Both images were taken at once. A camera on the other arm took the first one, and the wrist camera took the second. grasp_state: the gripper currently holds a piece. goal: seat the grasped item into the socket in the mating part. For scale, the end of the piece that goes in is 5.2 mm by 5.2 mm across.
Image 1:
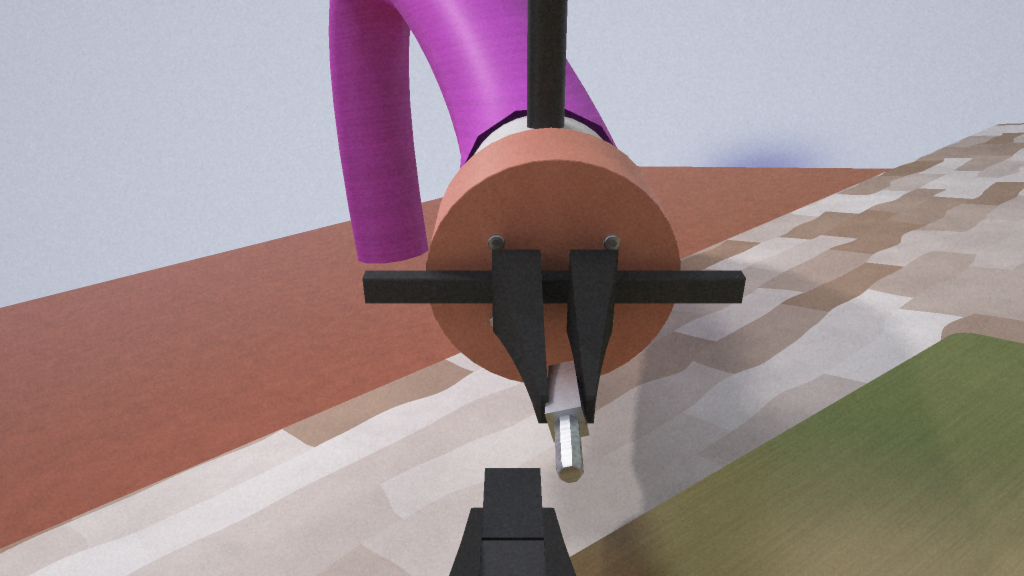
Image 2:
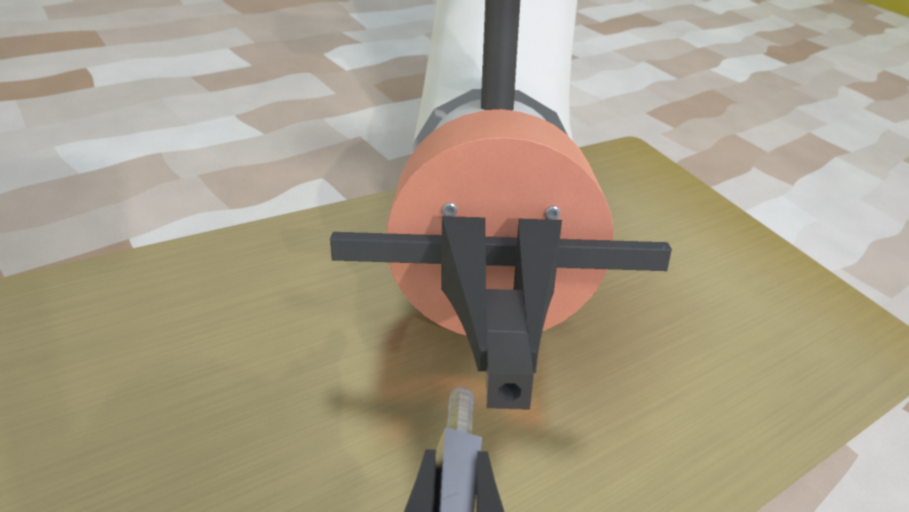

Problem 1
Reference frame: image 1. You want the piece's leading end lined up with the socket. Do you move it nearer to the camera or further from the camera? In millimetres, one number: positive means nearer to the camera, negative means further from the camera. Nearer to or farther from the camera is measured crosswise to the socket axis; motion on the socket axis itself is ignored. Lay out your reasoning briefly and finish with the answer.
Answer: Image 1: tip at (570, 474), socket at (512, 488)
Image 2: tip at (461, 393), socket at (509, 392)
Let g be the gap along the axis, d the offset away from image 1's camera, and s the offset to the right in image 1
s ≈ 11.5 mm
In image 1 it looks 2.6 mm out along the axis: 0.7 g - 0.71 d + 0.04 s = 2.6
In image 2 it looks -0.4 mm out along the axis: 0.66 g + 0.74 d - 0.14 s = -0.4
Solving: g = 2.5 mm, d = -0.6 mm
So: -0.6
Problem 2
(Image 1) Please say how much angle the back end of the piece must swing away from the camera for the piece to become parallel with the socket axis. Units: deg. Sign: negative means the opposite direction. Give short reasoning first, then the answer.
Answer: Tip at (570, 474)
30 mm back along its center line: (565, 387)
If it were straight, that would be at (560, 383)
The difference has a component of 3.5 px further from the camera
At about 3.43 px/mm, that's 3.5 / 3.43 = 1.0 mm
Its back end leans asin(1.0 / 30) = 2° that way, so its tip points nearer to the camera
So: -2
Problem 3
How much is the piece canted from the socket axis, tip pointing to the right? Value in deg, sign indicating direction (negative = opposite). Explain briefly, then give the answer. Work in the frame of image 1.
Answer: Tip at (570, 474)
30 mm back along its center line: (565, 387)
If it were straight, that would be at (560, 383)
The difference has a component of 4.0 px to the right
At about 4.22 px/mm, that's 4.0 / 4.22 = 0.9 mm
Its back end leans asin(0.9 / 30) = 2° that way, so its tip points to the left
So: -2
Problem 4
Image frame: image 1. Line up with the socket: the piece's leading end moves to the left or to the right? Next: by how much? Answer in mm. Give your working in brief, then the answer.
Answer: Tip at (570, 474), socket at (512, 488)
Gap along the axis ≈ 2.5 mm
Pushed straight in, it lands at (571, 483)
Its miss has a component of 58.7 px to the right
Scale that way ≈ 5.11 px/mm
Offset = 58.7 / 5.11 = 11.5 mm
So: 11.5 mm left
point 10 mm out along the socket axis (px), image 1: (512, 453)
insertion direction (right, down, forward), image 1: [0.00, 0.46, -0.89]
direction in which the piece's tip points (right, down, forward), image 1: [-0.03, 0.43, -0.90]
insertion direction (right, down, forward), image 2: [0.03, -0.46, 0.89]
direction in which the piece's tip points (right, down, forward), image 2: [0.06, -0.49, 0.87]
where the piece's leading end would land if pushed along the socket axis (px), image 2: (462, 386)
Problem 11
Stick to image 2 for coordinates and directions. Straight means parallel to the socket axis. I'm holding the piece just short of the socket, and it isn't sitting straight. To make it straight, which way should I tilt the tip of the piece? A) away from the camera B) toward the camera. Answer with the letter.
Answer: A
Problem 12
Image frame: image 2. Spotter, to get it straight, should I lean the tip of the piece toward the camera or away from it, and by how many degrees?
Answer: Away from the camera, 2°
